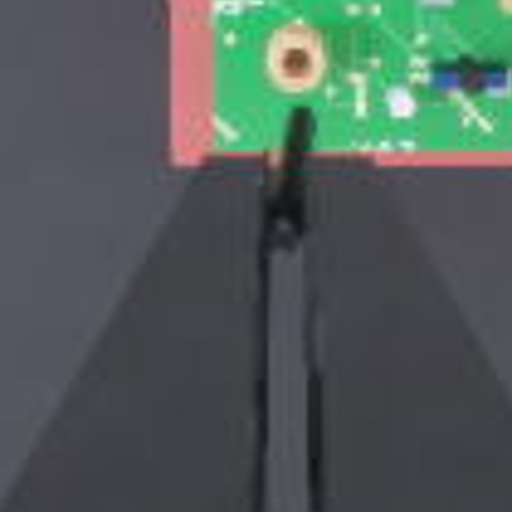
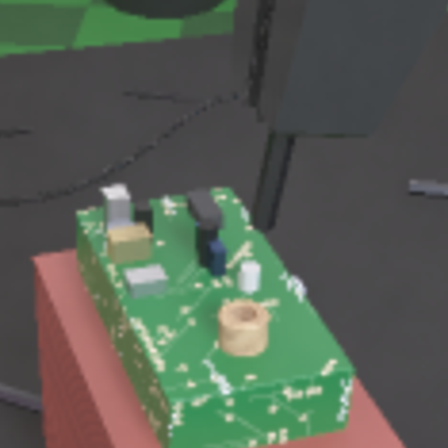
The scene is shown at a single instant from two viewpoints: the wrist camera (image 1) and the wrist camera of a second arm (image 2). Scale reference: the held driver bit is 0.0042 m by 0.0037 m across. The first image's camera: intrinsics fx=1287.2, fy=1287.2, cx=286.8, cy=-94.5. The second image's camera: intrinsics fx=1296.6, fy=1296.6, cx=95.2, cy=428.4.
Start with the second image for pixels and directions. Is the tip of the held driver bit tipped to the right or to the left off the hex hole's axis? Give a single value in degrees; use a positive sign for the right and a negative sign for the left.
-8
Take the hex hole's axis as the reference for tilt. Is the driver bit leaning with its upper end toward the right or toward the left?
Its upper end is leaning toward the right.
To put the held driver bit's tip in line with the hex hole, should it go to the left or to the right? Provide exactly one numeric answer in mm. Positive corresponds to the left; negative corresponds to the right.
+1.9
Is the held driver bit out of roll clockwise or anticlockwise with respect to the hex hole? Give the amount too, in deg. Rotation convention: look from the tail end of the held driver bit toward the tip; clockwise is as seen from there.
Unclear from this view: probably between 25° clockwise and 15° anticlockwise. A closer look or another angle would help.
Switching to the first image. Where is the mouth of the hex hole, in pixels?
[296, 64]
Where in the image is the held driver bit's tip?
[302, 117]
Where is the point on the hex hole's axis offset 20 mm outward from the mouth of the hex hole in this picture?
[298, 108]
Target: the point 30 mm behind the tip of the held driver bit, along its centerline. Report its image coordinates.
[284, 235]
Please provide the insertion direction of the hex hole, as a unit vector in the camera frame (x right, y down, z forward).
[0.00, -0.17, 0.99]
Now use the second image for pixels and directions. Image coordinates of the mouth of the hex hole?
[244, 313]
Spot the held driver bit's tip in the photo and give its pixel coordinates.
[261, 227]
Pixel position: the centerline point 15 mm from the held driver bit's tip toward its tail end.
[279, 147]
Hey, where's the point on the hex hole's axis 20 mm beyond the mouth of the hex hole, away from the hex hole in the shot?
[250, 213]
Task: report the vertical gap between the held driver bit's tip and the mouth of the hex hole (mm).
16.6 mm
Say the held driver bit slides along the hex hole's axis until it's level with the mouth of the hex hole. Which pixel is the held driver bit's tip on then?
[255, 309]
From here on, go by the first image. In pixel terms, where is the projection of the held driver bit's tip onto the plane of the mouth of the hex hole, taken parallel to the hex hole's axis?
[300, 79]
